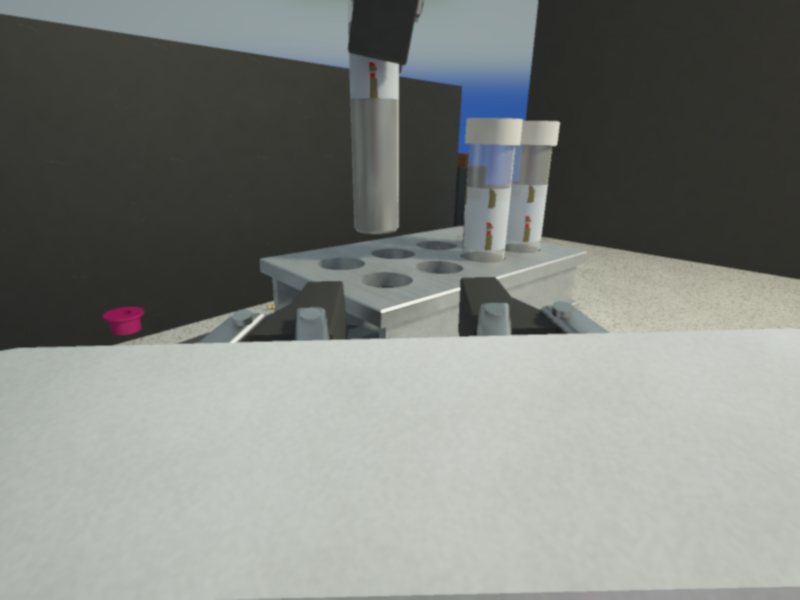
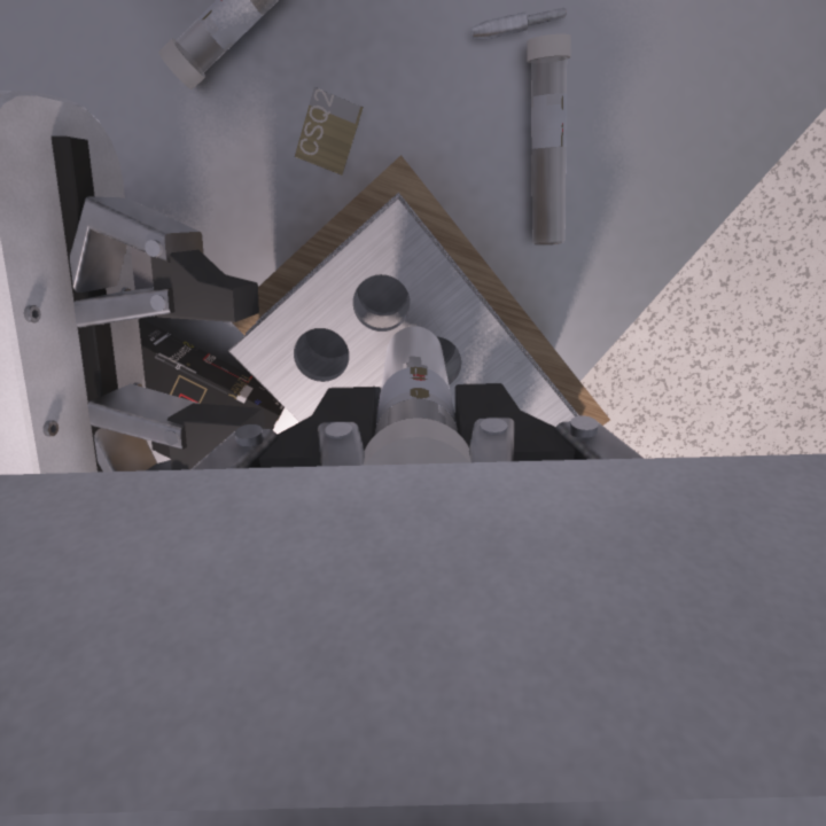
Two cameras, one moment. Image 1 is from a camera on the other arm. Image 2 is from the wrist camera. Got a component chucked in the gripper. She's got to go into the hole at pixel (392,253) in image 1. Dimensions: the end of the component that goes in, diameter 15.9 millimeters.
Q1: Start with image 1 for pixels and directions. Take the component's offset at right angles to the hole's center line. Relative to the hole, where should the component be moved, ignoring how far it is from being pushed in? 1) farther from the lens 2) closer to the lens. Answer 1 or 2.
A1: 1

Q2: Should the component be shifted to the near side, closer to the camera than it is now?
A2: No

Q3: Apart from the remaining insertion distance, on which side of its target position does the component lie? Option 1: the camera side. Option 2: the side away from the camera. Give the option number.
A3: 1

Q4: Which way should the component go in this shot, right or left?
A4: It should go right.

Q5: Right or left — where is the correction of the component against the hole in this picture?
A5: Right

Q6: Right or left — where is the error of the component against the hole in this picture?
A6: Left
